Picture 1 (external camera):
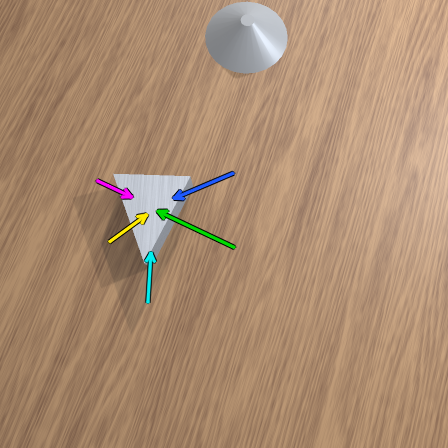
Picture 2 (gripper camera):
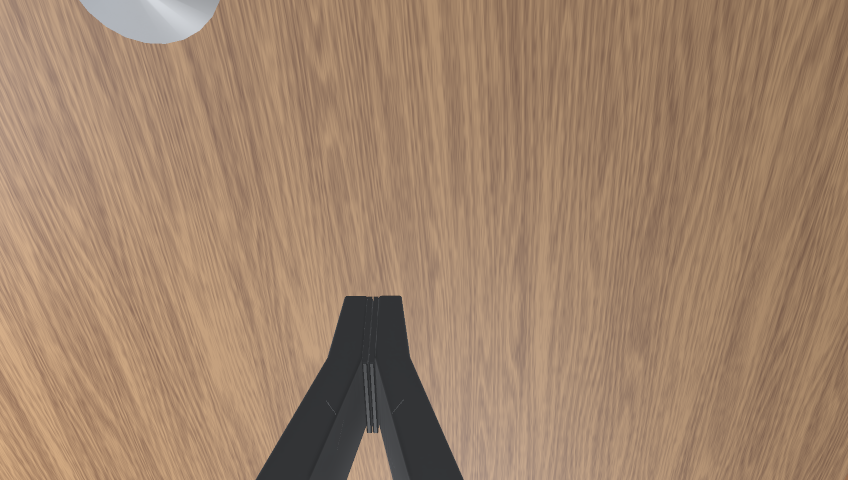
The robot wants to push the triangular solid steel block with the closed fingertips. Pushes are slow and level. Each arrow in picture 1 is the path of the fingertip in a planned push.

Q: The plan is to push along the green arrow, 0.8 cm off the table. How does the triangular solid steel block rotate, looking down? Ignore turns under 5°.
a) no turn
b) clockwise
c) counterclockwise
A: a
